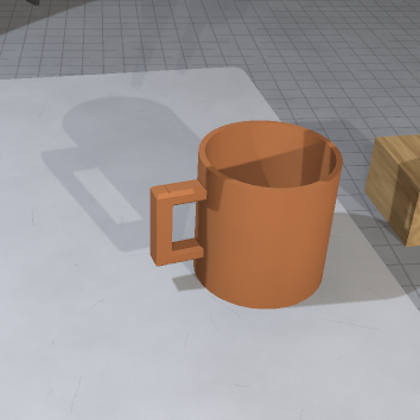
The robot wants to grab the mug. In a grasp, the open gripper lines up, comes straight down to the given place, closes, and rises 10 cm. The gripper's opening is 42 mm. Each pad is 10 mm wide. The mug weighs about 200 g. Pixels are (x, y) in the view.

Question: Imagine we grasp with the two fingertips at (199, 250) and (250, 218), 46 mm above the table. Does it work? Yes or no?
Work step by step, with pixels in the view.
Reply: Way in: clear.
The fingers overlap it by 33 mm from their tips.
Width at the pads: 4 mm
Once gripped, the pads press on it head-on.
Weight: about 200 g
Center of mass: (253, 222), 33 mm horizontally from the middle of where it's gripped
The pads can hold that.
Answer: Yes
